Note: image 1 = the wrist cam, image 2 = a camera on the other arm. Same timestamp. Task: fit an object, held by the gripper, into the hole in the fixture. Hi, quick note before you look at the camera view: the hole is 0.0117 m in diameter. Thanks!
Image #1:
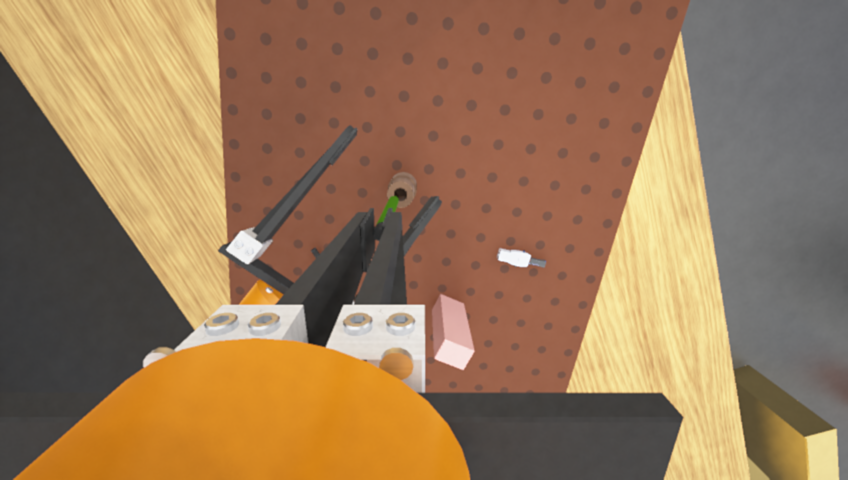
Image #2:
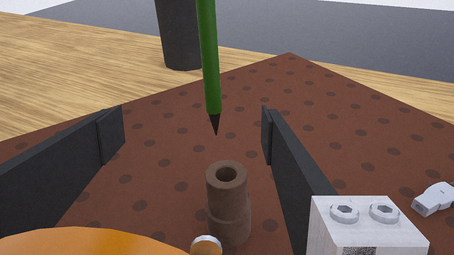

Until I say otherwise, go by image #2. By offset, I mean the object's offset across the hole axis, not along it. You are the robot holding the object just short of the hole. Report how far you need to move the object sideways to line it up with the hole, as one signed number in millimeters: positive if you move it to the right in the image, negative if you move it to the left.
+3.8 mm
